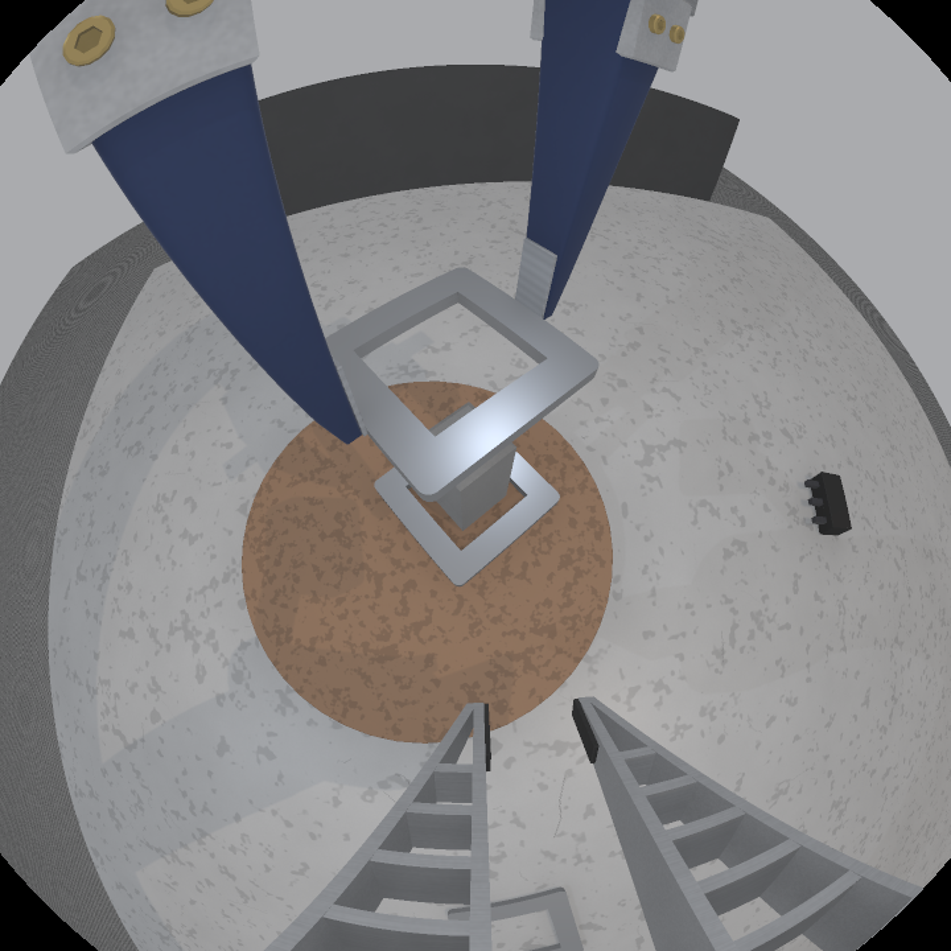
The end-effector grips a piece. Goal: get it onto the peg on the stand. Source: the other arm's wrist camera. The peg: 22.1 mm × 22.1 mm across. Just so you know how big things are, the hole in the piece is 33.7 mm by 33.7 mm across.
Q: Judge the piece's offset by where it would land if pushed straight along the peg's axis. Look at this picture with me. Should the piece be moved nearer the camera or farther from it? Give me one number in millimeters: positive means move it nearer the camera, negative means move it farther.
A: +6.9 mm

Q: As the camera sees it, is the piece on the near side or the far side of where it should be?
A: the far side

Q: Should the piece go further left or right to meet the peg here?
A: right

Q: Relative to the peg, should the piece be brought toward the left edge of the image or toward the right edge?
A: It should be brought toward the right edge.

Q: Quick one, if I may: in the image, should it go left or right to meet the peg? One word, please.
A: right
